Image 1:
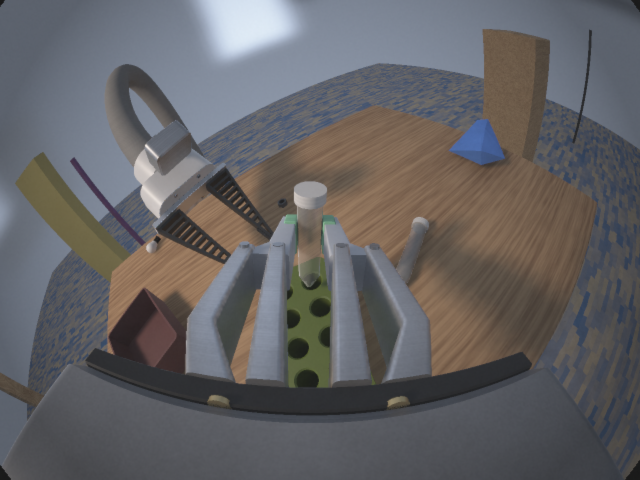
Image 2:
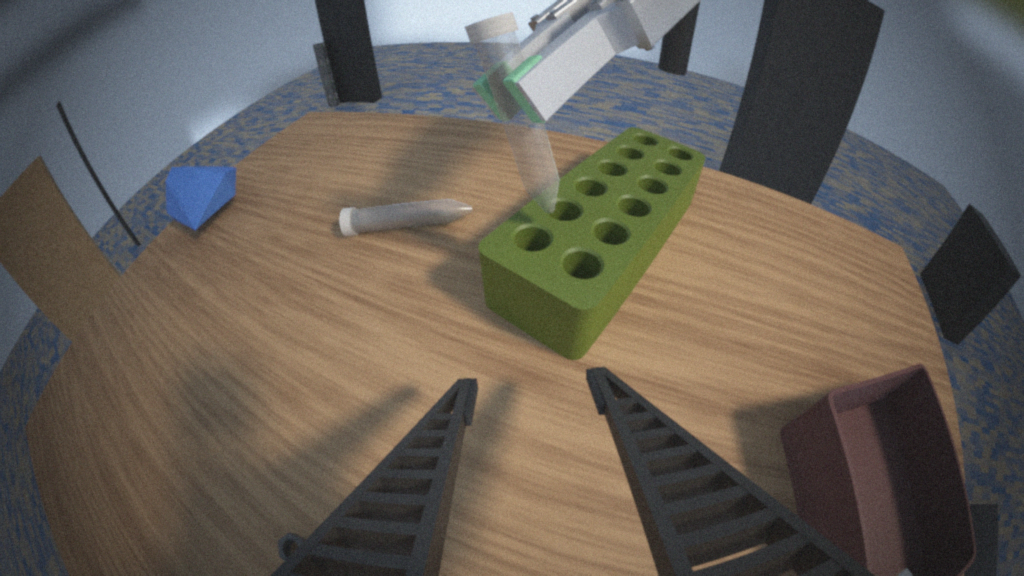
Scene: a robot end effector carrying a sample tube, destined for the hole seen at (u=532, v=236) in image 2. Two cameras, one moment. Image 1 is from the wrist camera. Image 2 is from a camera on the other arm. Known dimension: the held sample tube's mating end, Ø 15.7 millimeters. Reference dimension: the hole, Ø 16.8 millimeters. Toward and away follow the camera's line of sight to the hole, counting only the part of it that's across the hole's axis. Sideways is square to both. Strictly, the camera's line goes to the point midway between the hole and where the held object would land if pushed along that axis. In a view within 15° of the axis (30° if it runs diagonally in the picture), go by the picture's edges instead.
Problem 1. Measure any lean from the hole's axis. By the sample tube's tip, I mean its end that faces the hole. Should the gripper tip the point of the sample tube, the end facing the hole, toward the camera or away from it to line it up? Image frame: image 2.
Away from it
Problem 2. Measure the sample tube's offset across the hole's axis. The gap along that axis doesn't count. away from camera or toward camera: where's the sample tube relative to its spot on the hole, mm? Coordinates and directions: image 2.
away from camera, 7.0 mm
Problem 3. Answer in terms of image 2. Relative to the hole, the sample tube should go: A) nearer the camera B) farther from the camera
A
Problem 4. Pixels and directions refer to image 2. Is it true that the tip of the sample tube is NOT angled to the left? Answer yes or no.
yes
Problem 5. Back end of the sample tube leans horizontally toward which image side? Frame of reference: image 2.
Left
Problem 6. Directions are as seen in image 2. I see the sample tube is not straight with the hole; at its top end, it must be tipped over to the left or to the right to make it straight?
It must be tipped to the right.
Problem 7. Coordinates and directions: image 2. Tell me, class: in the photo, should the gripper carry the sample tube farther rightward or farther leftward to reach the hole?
It should carry it farther leftward.
